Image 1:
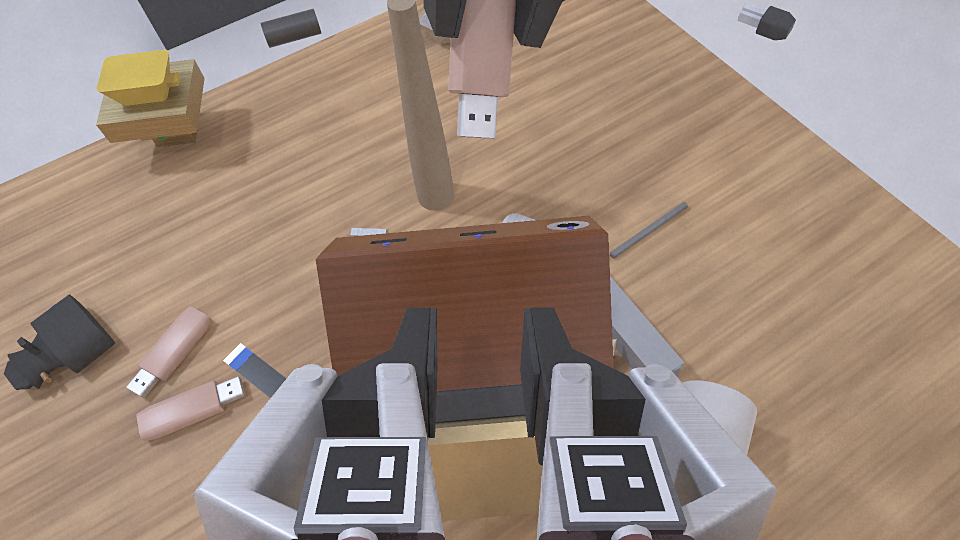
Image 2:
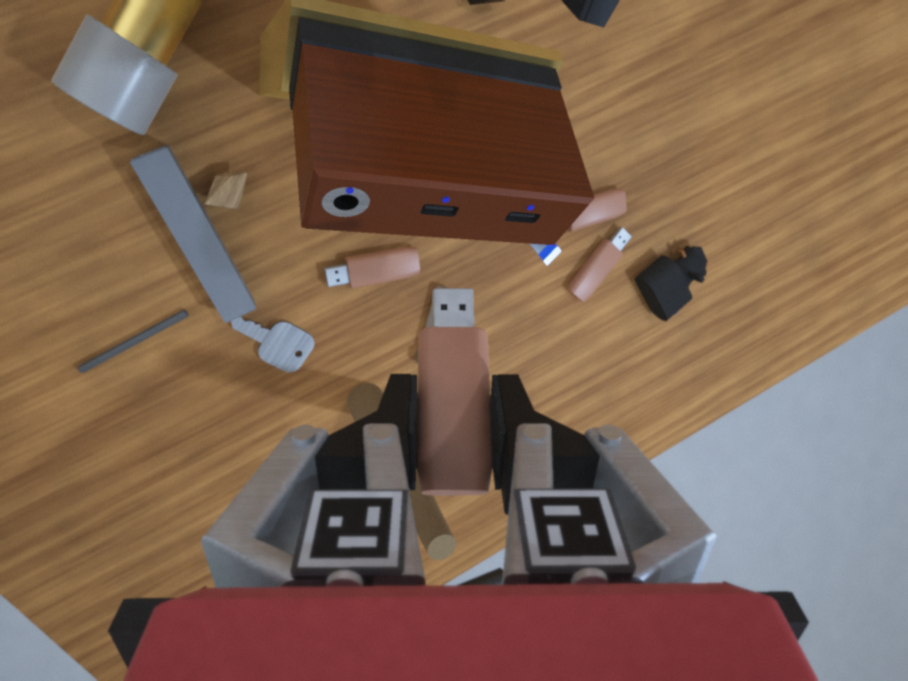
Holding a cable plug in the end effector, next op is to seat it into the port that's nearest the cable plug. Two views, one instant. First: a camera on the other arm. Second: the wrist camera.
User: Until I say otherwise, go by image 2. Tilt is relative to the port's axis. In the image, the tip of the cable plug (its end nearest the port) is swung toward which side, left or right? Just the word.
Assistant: right
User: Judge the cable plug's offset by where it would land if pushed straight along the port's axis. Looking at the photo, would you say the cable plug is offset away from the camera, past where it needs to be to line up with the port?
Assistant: No
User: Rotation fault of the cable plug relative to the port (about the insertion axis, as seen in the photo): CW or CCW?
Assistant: CCW
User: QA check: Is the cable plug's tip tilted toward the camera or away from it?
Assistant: The tip is tilted 2° away from the camera.
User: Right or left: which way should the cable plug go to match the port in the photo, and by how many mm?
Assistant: Right, 0.6 mm
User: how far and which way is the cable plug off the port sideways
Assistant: 0.6 mm left
